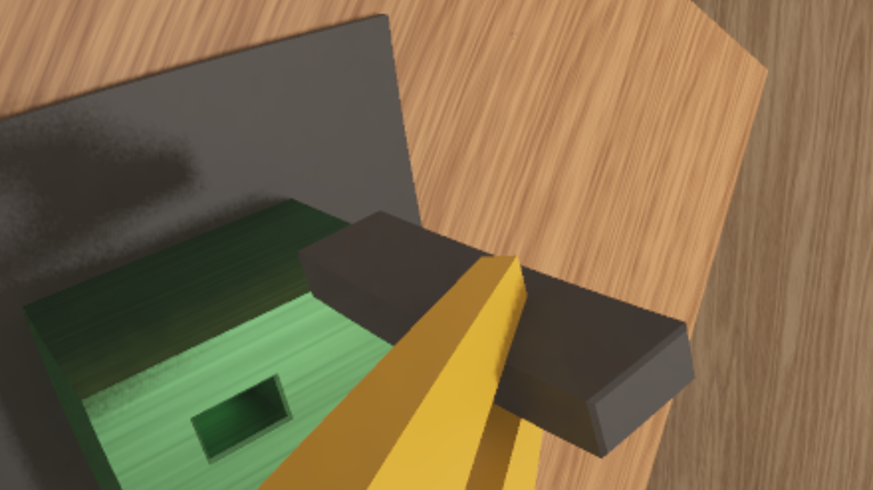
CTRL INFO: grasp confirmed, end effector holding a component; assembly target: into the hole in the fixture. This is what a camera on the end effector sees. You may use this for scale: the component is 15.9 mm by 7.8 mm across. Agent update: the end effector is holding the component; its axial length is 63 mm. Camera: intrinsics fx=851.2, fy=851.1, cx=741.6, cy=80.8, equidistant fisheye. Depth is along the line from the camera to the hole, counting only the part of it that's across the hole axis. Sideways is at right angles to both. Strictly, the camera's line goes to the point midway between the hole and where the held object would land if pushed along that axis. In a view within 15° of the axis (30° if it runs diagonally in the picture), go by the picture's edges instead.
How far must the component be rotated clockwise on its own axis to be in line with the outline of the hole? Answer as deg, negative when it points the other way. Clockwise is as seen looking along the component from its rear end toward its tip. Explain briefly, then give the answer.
Across its tip, its midline runs from (306, 271) to (382, 232)
Matched to the hole, that would run from (305, 268) to (382, 235)
So it's rolled about 4° anticlockwise
=> 4
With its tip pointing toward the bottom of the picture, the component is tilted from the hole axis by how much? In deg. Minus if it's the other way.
-2
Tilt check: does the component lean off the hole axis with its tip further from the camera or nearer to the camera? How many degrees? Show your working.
If it were straight, the component would be seen about 36° from end-on
It's seen about 33° from end-on
Its rear end leans 36 - 33 = 3° nearer to the camera, so its tip points further from the camera
=> 3° further
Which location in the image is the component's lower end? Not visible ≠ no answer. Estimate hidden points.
(344, 251)
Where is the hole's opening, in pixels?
(243, 419)
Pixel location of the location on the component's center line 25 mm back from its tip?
(434, 296)
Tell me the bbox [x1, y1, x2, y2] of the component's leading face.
[299, 214, 387, 290]
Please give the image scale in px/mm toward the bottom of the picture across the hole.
5.8
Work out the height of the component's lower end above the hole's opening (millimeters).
8.7
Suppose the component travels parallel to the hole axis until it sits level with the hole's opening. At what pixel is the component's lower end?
(317, 238)
